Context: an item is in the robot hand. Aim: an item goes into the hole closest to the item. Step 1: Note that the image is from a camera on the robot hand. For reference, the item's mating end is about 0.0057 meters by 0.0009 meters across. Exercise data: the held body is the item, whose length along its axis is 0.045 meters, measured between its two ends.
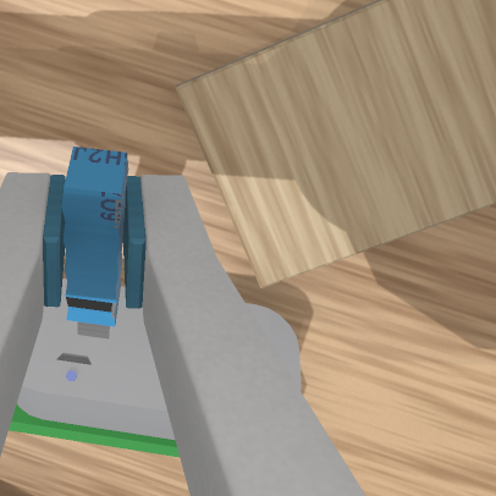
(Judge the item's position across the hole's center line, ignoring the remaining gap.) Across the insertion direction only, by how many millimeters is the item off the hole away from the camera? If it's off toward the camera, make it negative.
-1 mm

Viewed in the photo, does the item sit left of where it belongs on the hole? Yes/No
No

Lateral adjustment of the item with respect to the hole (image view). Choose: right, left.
Left
